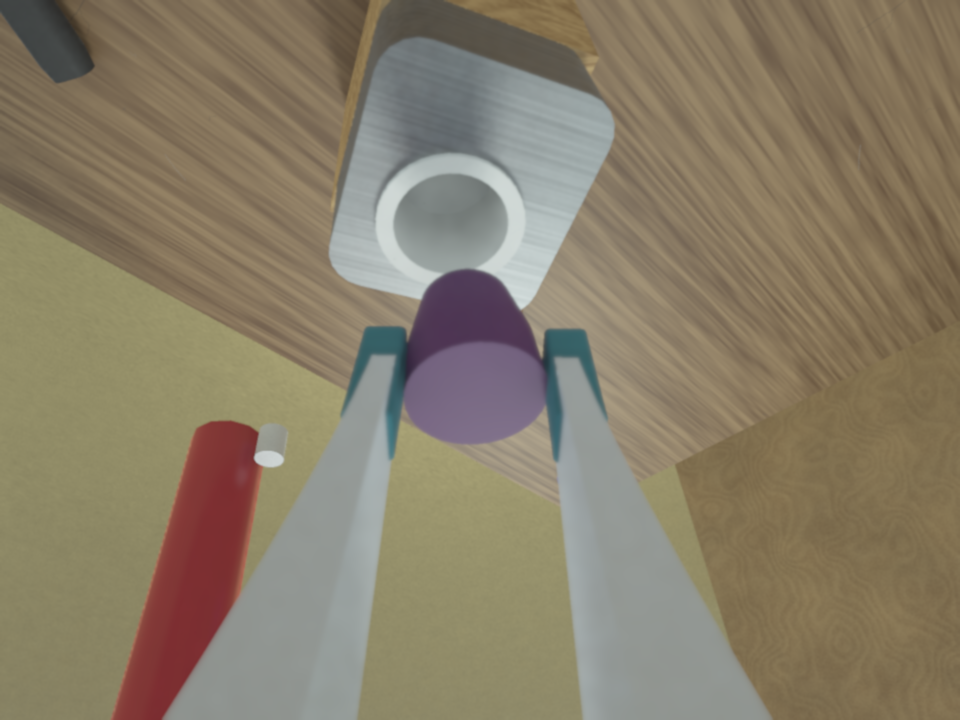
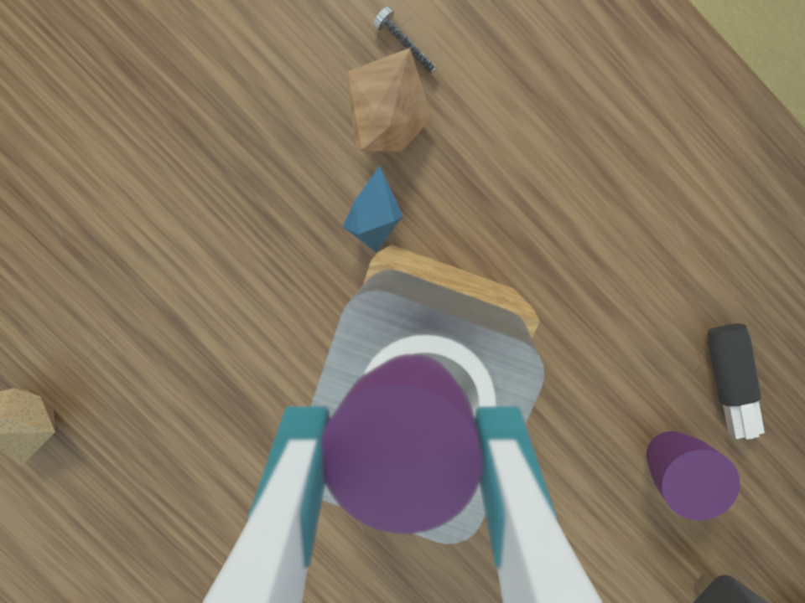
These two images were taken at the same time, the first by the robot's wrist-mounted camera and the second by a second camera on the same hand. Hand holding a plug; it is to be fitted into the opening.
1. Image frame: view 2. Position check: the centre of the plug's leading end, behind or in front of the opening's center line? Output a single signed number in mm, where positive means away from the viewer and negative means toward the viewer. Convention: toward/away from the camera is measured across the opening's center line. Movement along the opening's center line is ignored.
-9
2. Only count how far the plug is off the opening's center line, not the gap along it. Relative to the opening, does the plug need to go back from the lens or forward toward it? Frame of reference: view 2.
Back from the lens, 9 mm.
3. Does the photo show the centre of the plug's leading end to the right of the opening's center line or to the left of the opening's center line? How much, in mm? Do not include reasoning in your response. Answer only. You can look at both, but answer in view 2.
Left, 4 mm
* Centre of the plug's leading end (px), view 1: (465, 306)
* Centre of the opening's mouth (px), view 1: (451, 226)
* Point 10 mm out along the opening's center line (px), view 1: (453, 249)
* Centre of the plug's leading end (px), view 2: (412, 397)
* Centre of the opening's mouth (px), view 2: (426, 402)
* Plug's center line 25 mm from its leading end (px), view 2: (402, 448)
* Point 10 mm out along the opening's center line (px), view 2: (423, 418)
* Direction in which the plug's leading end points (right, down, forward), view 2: [0.10, -0.22, 0.97]
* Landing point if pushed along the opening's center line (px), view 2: (418, 368)
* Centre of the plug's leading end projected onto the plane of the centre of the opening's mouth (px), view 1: (460, 258)
